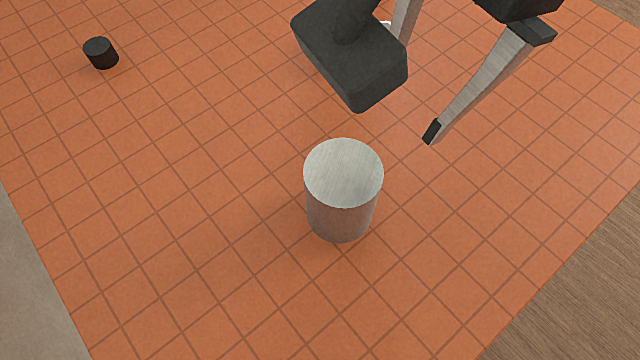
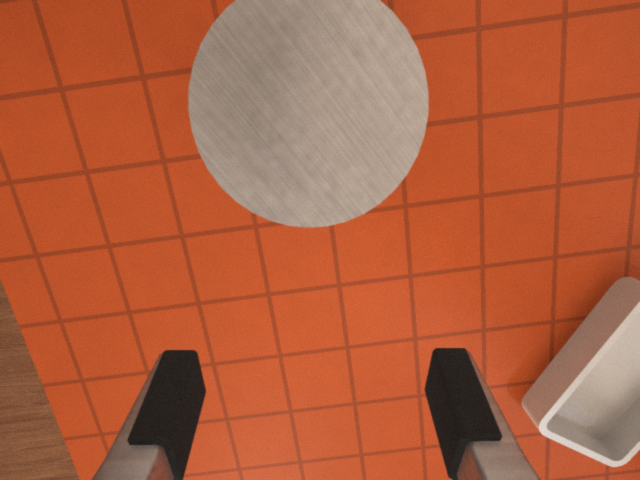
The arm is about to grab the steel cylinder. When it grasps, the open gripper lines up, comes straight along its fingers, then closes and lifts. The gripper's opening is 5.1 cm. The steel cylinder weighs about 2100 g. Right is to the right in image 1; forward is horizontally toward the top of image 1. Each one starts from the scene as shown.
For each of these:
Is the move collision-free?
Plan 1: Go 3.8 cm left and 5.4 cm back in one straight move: Yes
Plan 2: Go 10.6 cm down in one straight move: Yes
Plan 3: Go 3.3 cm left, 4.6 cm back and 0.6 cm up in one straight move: Yes
